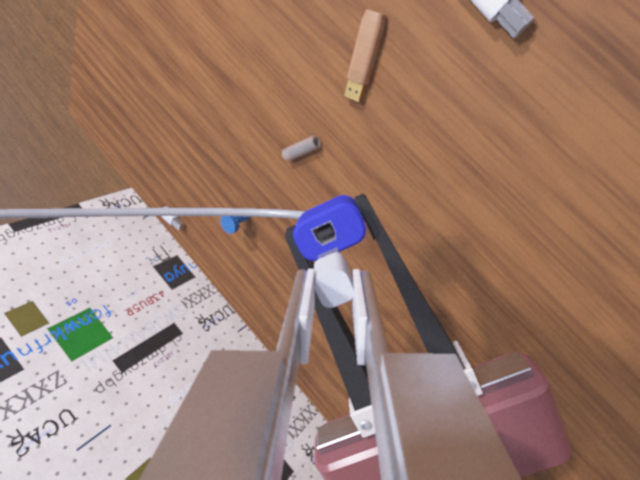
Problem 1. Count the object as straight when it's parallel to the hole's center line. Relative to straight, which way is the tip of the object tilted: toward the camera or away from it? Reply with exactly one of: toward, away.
away

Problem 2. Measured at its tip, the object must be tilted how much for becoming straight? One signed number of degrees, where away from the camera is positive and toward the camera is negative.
-2°

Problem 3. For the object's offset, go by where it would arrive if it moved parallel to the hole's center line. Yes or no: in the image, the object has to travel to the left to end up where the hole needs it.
Yes

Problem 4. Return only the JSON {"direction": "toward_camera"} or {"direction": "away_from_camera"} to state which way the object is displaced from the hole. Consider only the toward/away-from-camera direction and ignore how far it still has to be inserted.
{"direction": "away_from_camera"}

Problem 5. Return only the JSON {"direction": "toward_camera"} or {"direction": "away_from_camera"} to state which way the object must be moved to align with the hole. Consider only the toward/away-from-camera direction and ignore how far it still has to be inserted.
{"direction": "toward_camera"}

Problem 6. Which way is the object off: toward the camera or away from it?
Away from the camera, 6 mm.

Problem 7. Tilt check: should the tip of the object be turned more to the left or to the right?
right

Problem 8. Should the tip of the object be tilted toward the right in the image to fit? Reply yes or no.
yes

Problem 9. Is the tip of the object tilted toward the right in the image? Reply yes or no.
no
